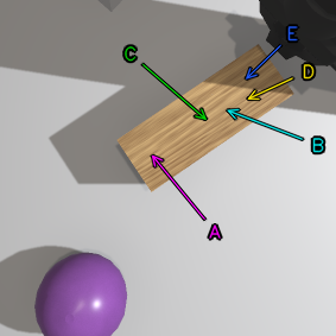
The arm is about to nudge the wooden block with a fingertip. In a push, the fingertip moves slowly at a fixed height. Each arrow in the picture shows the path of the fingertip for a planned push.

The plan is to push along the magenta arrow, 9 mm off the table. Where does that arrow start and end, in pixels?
From [204, 219] to [152, 156]

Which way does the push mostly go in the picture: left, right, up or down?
up

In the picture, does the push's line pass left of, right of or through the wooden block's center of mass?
Left of it

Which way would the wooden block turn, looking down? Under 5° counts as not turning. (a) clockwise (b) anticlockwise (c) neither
a
